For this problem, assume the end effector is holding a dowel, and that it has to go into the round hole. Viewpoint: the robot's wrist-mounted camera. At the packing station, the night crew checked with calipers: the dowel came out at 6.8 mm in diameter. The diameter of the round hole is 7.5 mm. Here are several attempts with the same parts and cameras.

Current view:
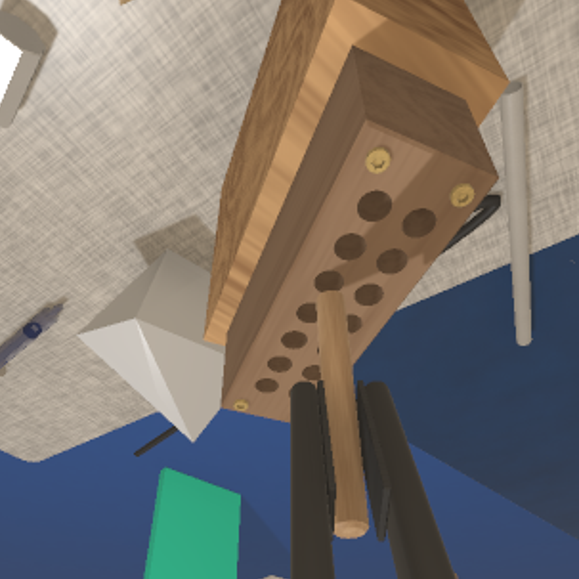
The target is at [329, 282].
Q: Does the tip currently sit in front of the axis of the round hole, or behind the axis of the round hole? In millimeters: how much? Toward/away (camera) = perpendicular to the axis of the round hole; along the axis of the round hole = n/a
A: 0.0 mm

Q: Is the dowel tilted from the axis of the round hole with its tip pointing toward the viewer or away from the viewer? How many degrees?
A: 0 deg

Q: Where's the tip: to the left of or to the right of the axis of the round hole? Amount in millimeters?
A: 0.0 mm

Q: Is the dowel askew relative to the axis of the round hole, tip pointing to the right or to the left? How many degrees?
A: 0 deg

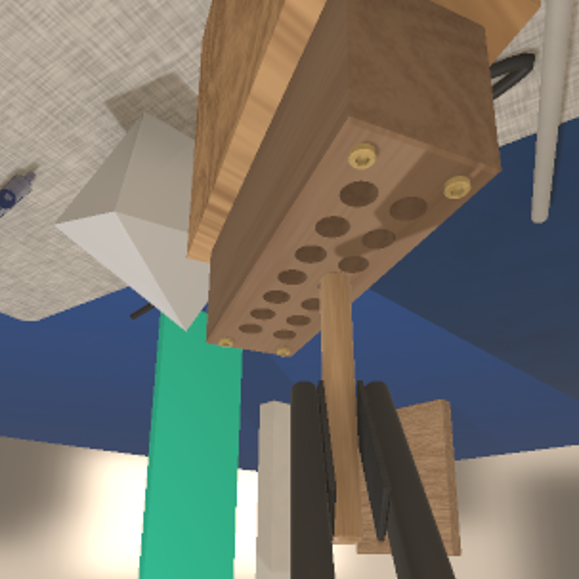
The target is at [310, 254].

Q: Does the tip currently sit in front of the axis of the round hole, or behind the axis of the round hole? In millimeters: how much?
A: 0.5 mm behind

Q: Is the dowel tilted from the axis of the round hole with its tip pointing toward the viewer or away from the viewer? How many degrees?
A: 6 deg away

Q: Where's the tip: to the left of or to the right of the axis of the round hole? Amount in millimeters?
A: 5.4 mm right

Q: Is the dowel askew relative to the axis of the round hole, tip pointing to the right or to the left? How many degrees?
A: 1 deg left

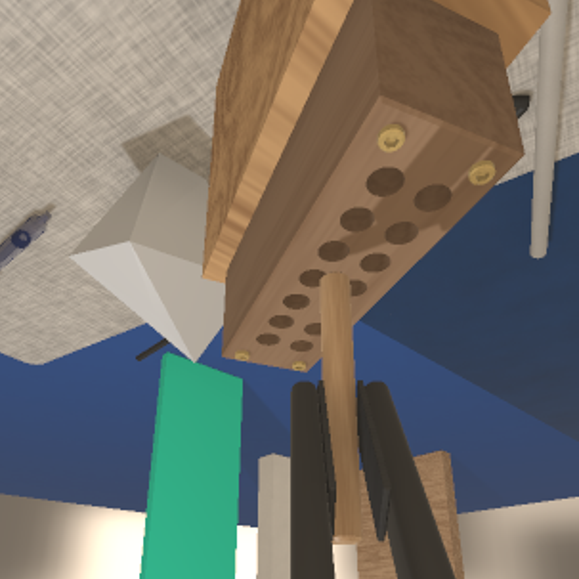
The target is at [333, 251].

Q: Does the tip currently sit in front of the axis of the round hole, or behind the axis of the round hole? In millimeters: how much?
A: 0.0 mm

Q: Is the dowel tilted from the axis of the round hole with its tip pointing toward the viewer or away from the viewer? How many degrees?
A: 0 deg

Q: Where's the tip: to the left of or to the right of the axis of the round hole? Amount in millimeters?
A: 0.0 mm

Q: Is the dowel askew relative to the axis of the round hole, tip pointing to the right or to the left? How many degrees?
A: 0 deg

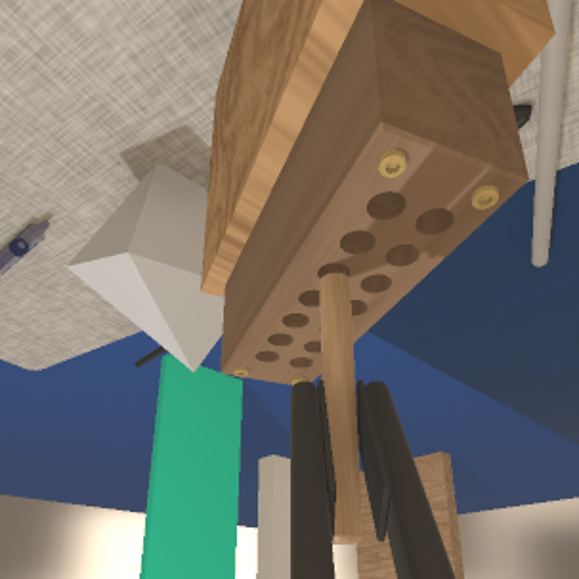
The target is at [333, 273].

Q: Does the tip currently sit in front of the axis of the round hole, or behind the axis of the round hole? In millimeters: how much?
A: 0.1 mm in front

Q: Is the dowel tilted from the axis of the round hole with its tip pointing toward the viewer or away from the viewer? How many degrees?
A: 0 deg

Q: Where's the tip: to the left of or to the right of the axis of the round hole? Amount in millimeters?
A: 0.2 mm right

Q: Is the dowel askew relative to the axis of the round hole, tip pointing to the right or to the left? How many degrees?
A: 0 deg

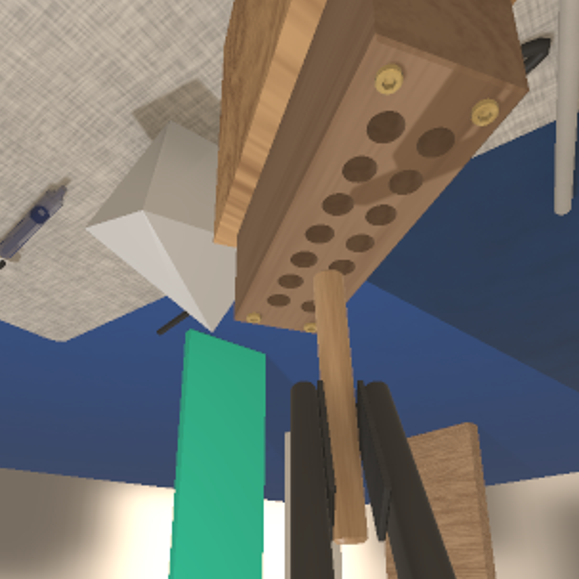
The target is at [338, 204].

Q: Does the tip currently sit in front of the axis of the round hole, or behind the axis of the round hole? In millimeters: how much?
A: 2.1 mm behind

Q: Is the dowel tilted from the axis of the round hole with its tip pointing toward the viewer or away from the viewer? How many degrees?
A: 0 deg

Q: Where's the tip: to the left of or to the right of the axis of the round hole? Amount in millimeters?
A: 2.9 mm left

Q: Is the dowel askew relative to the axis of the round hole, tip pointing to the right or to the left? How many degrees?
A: 3 deg left

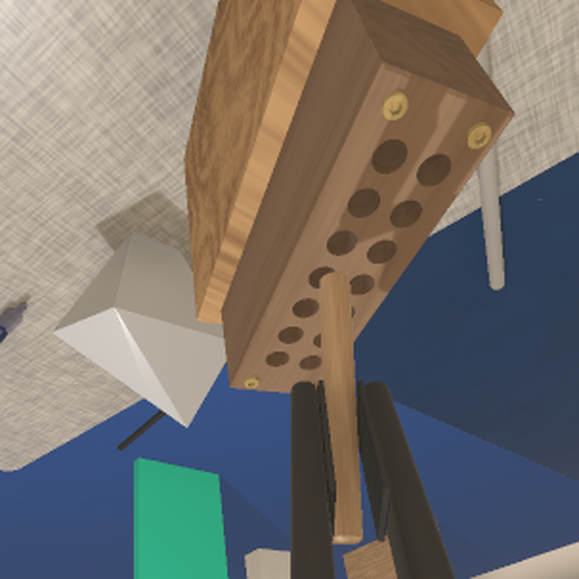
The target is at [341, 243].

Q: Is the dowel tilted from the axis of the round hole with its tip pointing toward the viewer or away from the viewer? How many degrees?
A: 7 deg toward

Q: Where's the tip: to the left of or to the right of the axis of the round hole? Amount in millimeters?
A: 3.9 mm left

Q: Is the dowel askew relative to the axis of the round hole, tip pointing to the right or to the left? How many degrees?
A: 11 deg right
